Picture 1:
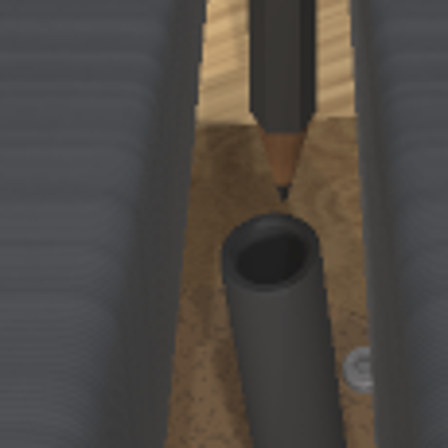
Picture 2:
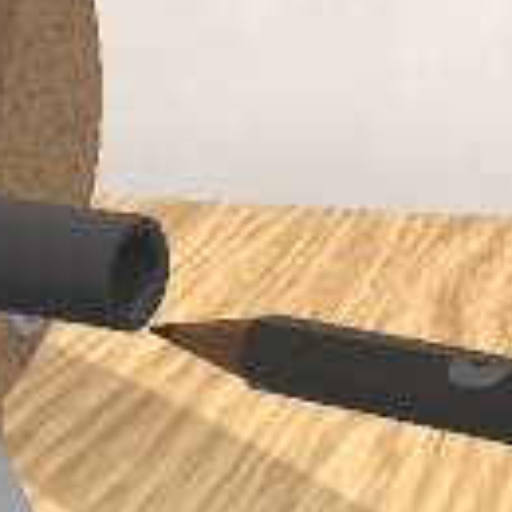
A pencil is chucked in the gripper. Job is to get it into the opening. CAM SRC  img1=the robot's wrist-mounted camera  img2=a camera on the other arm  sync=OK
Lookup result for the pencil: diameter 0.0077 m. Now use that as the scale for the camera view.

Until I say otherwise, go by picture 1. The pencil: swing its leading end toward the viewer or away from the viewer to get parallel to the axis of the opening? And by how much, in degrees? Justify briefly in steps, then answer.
Leading end at [283, 199]
20 mm back along its center line: [283, 67]
If it were straight, that would be at [264, 67]
The difference has a component of 1.8 px toward the viewer
At about 5.97 px/mm, that's 1.8 / 5.97 = 0.3 mm
Its tail end leans asin(0.3 / 20) = 1° that way, so its leading end points away from the viewer
So: 1° toward
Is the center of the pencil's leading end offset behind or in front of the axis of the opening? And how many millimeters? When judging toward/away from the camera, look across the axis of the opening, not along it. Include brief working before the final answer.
Picture 1: leading end at [283, 199], opening at [269, 251]
Picture 2: leading end at [152, 328], opening at [139, 274]
Let g be the gap along the axis, d the offset away from picture 1's camera, and s the offset to the right in picture 1
s ≈ 2.5 mm
In picture 1 it looks 5.3 mm out along the axis: 0.67 g + 0.74 d - 0.01 s = 5.3
In picture 2 it looks 5.2 mm across the axis (down is positive): 0.93 d + 0.36 s = 5.2
Solving: g = 2.8 mm, d = 4.6 mm
So: 4.6 mm behind
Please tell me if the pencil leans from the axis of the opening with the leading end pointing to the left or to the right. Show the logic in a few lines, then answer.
Leading end at [283, 199]
20 mm back along its center line: [283, 67]
If it were straight, that would be at [264, 67]
The difference has a component of 18.2 px to the right
At about 8.89 px/mm, that's 18.2 / 8.89 = 2.0 mm
Its tail end leans asin(2.0 / 20) = 6° that way, so its leading end points to the left
So: Left
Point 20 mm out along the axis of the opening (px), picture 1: [249, 119]
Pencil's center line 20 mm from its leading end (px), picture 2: [321, 362]
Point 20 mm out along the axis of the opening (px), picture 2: [318, 300]
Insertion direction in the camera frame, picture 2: [-0.76, -0.16, 0.63]
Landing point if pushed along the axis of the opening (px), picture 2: [127, 324]
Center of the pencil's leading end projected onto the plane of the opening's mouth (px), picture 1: [286, 216]
